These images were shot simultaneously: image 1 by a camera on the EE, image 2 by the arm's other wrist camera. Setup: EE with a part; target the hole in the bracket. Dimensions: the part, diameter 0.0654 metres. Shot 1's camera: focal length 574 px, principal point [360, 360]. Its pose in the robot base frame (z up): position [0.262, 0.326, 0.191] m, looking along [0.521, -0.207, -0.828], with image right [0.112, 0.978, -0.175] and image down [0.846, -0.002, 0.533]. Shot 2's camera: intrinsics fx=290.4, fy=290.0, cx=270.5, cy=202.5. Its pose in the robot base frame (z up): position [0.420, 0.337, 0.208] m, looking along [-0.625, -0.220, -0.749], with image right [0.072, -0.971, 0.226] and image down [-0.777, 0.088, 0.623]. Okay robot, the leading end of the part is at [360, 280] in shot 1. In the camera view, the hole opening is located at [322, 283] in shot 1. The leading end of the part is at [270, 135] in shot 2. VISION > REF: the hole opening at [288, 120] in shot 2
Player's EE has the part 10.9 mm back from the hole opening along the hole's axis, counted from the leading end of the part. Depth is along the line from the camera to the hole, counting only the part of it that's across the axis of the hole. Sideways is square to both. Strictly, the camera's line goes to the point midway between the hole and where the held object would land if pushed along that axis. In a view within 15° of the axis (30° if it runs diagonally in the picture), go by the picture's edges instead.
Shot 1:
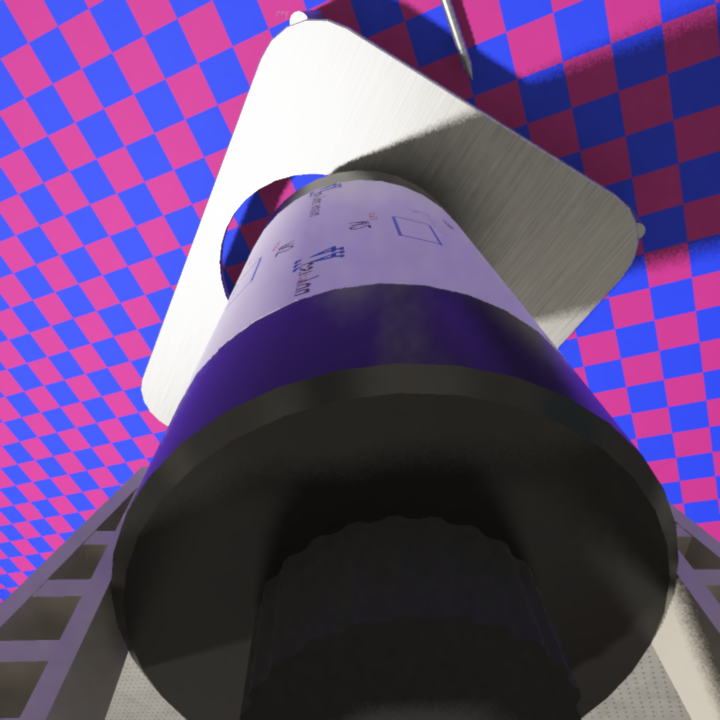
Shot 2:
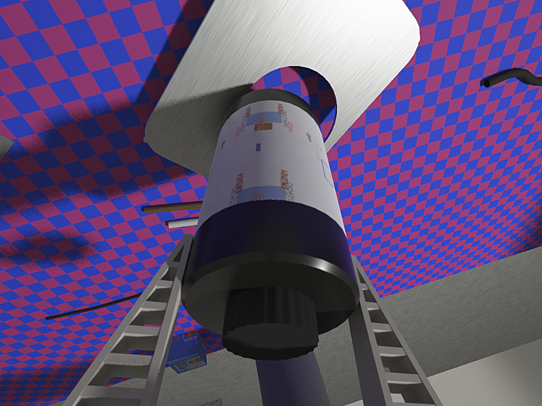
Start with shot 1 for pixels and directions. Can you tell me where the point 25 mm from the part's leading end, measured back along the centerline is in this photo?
[363, 310]
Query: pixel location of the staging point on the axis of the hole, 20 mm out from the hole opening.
[307, 311]
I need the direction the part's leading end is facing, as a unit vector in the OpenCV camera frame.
[-0.04, -0.45, 0.89]
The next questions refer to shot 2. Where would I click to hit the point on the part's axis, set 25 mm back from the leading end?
[270, 156]
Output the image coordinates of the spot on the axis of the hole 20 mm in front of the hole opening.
[297, 133]
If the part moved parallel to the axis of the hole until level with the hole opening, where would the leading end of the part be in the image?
[267, 128]
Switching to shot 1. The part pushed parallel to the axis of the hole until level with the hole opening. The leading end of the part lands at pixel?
[366, 266]
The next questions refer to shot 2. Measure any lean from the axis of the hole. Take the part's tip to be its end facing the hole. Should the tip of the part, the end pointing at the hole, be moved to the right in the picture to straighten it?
No
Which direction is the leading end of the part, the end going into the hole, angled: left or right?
right
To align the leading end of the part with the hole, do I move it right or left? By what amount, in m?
Right, 0.0157 m
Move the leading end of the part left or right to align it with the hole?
Right
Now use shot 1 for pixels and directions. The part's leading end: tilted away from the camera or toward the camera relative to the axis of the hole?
Away
